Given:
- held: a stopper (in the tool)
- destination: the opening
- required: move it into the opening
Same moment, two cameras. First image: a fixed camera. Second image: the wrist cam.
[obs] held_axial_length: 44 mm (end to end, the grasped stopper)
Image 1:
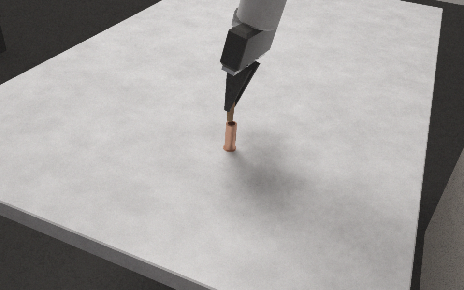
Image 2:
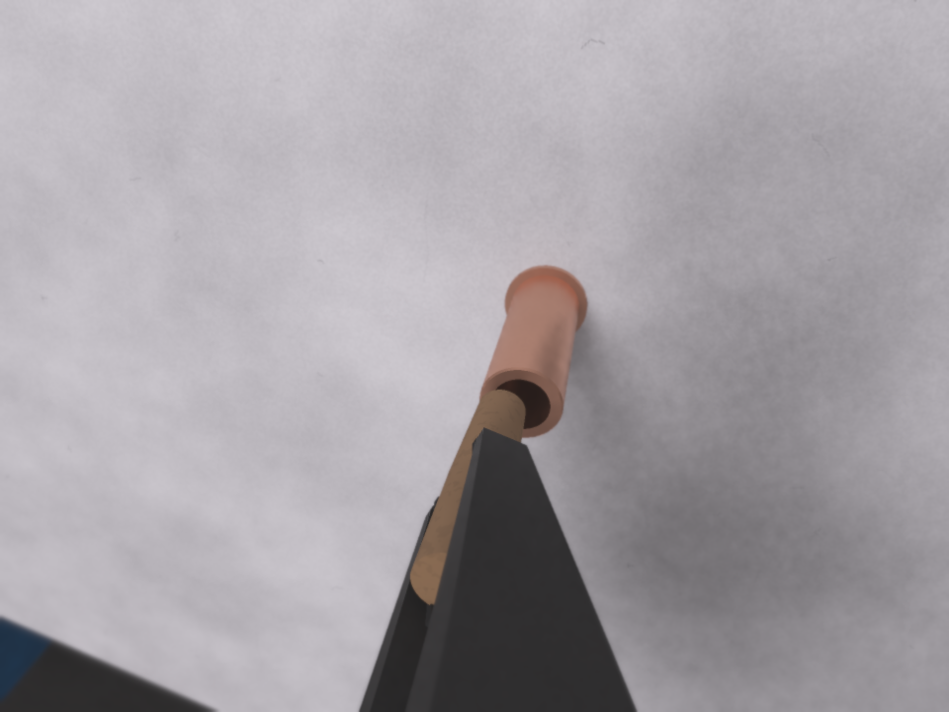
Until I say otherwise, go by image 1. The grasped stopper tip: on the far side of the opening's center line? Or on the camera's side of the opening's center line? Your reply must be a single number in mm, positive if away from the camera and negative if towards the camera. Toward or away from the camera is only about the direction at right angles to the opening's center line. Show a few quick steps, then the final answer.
Image 1: leading end at (229, 120), opening at (231, 123)
Image 2: leading end at (501, 409), opening at (520, 404)
Let g be the gap along the axis, d the offset away from image 1's camera, and s the offset to the right in image 1
s ≈ -3.2 mm
In image 1 it looks 4.6 mm out along the axis: 0.84 g + 0.54 d = 4.6
In image 2 it looks 1.9 mm out along the axis: 0.57 g - 0.81 d - 0.12 s = 1.9
Solving: g = 4.6 mm, d = 1.4 mm
Answer: 1.4
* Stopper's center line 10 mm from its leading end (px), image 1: (230, 114)
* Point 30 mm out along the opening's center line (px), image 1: (232, 106)
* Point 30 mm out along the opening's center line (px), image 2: (495, 505)
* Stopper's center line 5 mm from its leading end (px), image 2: (497, 424)
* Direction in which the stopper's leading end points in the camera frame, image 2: [0.19, -0.50, 0.85]
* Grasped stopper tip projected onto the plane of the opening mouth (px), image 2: (505, 396)
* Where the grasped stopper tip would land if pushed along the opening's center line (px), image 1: (229, 122)
